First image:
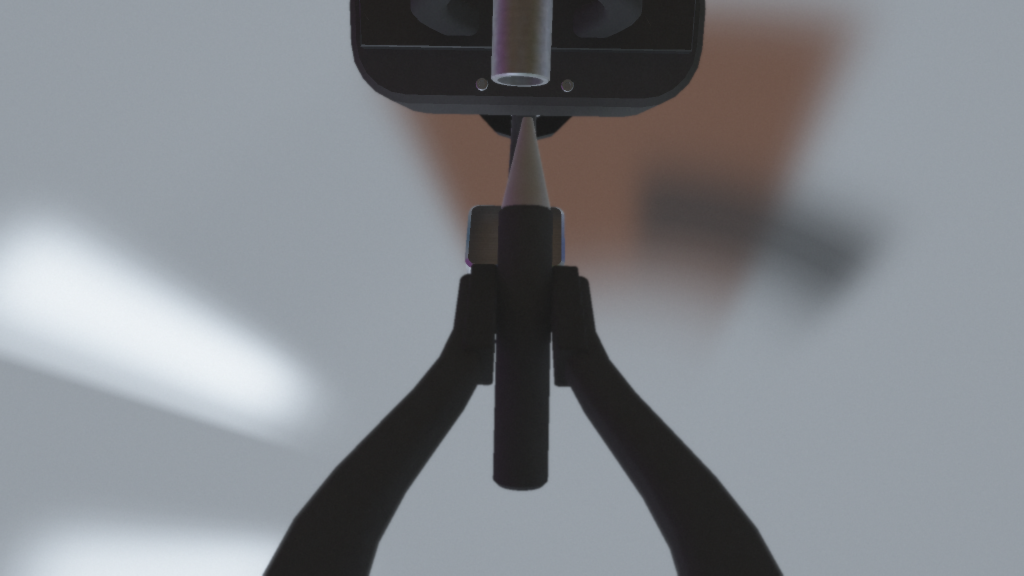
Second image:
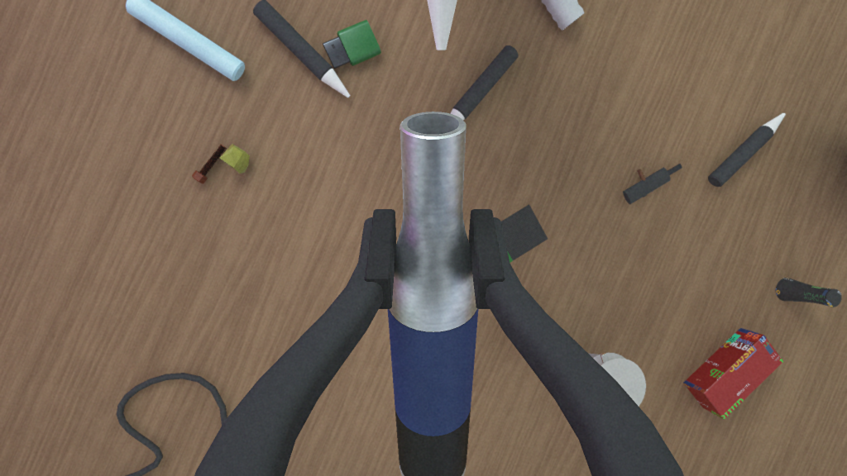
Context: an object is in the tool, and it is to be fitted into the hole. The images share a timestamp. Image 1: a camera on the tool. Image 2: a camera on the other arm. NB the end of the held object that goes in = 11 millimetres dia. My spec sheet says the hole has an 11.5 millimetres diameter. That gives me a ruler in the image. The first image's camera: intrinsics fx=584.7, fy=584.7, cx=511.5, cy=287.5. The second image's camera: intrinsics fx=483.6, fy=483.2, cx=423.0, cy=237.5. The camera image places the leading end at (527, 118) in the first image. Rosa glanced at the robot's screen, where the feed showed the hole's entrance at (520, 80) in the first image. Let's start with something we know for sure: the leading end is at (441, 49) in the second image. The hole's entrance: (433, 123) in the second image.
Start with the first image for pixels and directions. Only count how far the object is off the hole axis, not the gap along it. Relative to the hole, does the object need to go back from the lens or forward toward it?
Back from the lens, 17 mm.
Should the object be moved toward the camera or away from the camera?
away from the camera
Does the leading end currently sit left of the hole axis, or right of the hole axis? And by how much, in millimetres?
2 mm right
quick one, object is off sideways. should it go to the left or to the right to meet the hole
to the left
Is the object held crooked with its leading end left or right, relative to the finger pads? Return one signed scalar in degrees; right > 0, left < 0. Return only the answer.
0
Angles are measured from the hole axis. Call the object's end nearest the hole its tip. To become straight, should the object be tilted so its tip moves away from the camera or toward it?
It should be tilted so its tip moves toward the camera.
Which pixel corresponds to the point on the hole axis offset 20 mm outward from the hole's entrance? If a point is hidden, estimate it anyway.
(517, 163)
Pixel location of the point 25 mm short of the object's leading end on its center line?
(525, 230)
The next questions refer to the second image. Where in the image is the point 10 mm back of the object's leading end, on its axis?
(442, 1)
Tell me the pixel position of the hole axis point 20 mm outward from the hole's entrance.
(433, 26)
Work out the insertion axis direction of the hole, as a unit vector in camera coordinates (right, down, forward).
[0.01, 0.81, 0.59]
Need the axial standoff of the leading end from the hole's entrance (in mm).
11
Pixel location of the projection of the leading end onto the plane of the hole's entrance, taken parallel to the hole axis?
(440, 96)
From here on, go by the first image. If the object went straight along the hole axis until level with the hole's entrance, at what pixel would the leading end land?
(529, 65)
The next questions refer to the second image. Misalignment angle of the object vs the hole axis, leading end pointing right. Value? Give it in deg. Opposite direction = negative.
-1
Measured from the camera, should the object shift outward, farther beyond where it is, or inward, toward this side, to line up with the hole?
Inward
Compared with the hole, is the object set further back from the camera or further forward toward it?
Further back
